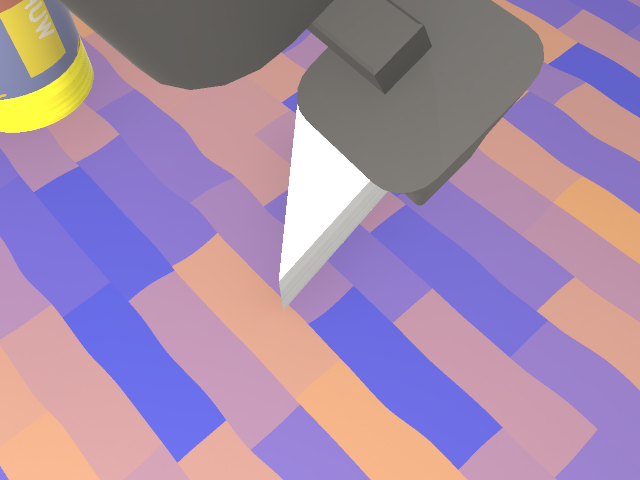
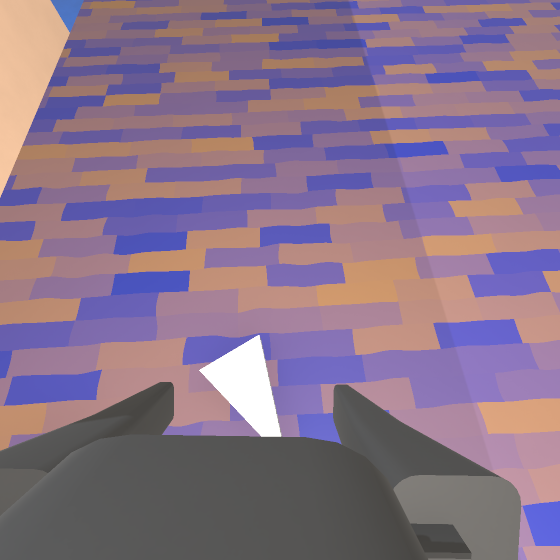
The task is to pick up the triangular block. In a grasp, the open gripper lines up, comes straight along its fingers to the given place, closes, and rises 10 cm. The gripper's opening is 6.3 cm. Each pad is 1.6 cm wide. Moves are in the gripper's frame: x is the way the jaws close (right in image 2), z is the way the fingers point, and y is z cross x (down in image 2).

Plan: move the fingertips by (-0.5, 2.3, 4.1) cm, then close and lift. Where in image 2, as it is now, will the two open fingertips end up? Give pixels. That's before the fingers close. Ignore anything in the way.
(196, 403) and (309, 404)

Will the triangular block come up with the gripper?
Yes.

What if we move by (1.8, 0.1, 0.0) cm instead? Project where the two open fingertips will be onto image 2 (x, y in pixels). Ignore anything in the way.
(220, 404) and (379, 406)

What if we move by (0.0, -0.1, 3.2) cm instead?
(199, 366) and (320, 368)

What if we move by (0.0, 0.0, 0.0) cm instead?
(173, 400) and (332, 402)

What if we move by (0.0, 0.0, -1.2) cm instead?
(160, 418) and (340, 420)

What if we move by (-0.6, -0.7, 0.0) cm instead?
(157, 383) and (317, 385)

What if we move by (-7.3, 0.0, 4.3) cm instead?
(75, 359) and (187, 360)
